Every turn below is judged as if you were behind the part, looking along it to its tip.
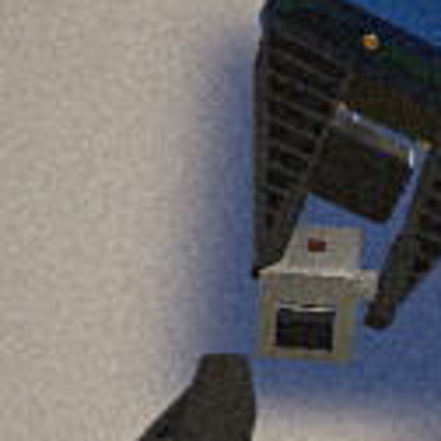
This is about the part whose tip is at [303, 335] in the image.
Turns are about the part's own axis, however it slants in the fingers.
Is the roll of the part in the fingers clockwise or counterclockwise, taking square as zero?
Clockwise
